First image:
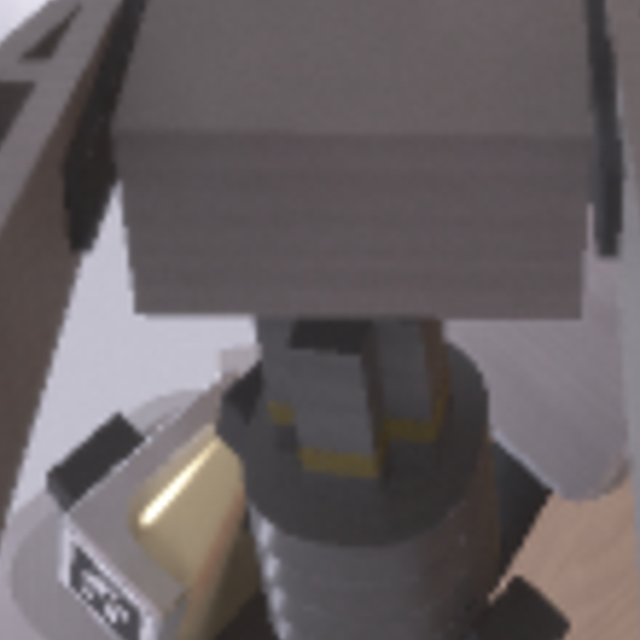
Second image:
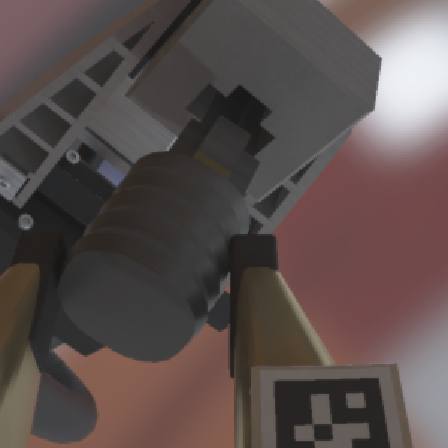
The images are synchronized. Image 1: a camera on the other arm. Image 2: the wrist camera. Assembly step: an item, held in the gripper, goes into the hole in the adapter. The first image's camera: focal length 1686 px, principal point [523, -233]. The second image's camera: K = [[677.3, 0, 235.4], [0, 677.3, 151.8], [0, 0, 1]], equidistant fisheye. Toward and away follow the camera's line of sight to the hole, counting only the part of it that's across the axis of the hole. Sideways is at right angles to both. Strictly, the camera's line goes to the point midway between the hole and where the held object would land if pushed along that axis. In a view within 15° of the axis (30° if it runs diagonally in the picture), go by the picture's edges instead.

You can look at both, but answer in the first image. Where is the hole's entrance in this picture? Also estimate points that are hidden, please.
[358, 215]
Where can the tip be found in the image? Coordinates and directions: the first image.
[345, 284]
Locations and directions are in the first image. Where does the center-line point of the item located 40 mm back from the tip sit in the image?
[383, 549]
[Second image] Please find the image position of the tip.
[218, 150]
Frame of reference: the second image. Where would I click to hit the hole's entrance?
[230, 122]
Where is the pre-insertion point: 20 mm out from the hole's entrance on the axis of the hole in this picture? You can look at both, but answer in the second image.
[201, 183]
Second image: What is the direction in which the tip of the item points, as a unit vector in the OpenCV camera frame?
[0.30, -0.54, 0.79]
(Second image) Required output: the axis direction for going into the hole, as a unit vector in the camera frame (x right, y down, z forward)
[0.25, -0.58, 0.77]
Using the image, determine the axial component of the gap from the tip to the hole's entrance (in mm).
6 mm
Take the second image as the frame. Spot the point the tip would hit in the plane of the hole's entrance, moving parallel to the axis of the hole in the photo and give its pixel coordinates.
[227, 133]
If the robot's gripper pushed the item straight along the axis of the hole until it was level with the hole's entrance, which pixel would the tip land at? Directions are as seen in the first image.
[343, 236]
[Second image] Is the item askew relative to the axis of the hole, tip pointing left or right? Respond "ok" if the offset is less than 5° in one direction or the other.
ok
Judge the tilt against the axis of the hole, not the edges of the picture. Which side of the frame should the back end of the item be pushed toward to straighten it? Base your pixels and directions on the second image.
Right
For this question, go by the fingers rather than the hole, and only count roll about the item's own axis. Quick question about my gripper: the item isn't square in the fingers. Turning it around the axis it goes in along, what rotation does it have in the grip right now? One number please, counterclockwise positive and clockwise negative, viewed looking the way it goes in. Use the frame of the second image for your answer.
-28°
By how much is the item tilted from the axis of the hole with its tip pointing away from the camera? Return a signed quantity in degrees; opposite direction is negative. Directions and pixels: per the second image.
1
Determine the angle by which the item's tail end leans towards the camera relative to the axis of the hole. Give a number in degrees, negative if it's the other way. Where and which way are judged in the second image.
1
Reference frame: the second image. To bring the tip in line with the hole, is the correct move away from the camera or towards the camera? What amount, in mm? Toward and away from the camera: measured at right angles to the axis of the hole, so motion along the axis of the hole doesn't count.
Towards, 3 mm
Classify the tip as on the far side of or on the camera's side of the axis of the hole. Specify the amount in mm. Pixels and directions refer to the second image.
Far side, 3 mm
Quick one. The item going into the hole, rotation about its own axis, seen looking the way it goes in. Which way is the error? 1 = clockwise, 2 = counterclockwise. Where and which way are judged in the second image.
2
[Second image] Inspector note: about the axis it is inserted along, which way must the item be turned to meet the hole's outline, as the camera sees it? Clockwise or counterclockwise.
clockwise
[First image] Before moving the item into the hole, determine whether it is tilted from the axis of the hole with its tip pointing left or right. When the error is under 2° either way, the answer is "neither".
Left
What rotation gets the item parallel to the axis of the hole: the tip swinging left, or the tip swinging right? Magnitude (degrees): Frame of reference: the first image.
Right, 4°
